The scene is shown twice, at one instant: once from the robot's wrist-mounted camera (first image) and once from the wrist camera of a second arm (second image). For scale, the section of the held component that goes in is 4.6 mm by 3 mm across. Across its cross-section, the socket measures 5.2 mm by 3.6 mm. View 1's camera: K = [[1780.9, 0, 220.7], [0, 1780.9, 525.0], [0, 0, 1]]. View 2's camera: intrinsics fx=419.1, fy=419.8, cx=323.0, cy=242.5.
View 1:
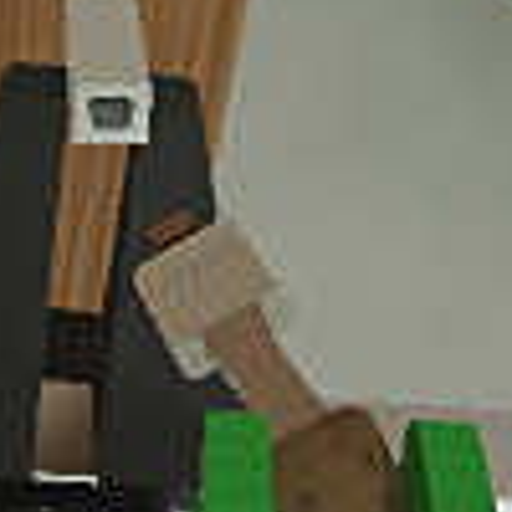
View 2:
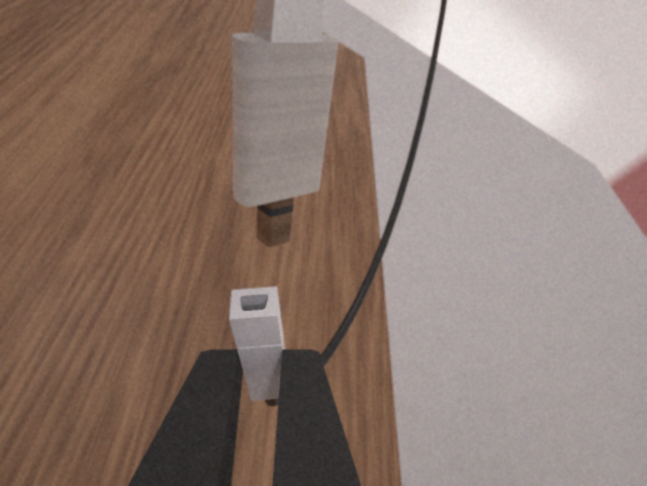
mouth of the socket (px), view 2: (253, 302)
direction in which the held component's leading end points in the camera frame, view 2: [-0.12, 0.80, 0.59]
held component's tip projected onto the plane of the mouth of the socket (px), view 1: (159, 152)
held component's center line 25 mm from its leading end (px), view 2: (287, 47)
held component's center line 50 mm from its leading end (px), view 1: (313, 457)
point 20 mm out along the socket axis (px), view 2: (237, 215)
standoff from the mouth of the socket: 18.9 mm
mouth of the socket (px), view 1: (111, 114)

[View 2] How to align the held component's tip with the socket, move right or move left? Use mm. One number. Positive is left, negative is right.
4.8

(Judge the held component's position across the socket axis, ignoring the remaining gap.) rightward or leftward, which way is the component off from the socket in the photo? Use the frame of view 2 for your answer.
rightward

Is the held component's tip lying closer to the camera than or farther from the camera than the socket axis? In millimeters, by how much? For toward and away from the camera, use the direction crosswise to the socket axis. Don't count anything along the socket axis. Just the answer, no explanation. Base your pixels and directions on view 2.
closer, 5.1 mm

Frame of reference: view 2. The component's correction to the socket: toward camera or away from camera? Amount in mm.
Away from camera, 5.1 mm.
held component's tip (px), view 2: (274, 239)

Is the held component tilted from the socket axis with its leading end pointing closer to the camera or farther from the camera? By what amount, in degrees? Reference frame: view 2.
closer, 5 degrees

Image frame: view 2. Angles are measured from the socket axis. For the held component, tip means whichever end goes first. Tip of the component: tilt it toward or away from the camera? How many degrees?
Away, 5°
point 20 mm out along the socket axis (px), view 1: (121, 195)
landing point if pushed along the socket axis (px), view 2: (284, 320)

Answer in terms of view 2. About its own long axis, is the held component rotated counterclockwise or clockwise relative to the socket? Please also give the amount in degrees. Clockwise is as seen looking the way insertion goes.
counterclockwise, 29 degrees
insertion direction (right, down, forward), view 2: [0.01, 0.73, 0.69]

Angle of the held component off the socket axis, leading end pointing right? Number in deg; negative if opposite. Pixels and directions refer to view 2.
-9

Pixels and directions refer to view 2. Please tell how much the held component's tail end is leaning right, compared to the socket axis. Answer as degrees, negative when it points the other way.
9
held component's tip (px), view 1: (172, 231)

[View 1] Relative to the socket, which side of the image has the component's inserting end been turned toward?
Left
